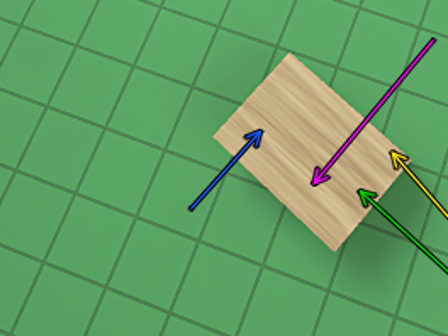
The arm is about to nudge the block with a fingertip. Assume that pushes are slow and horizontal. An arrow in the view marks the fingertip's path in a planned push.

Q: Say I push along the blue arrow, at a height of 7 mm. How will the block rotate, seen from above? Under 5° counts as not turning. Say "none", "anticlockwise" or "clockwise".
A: clockwise
